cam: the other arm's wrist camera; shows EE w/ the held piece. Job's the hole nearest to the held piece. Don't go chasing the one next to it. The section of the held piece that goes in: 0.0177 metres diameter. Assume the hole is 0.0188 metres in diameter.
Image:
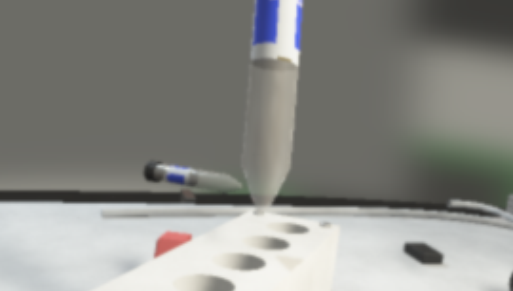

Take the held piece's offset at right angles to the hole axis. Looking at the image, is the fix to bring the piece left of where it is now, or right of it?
The fix is to bring it right.
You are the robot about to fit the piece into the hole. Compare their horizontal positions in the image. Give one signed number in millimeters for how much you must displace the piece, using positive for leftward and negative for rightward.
-2.9 mm
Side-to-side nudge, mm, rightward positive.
2.9 mm
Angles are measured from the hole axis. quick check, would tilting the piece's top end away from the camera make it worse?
yes
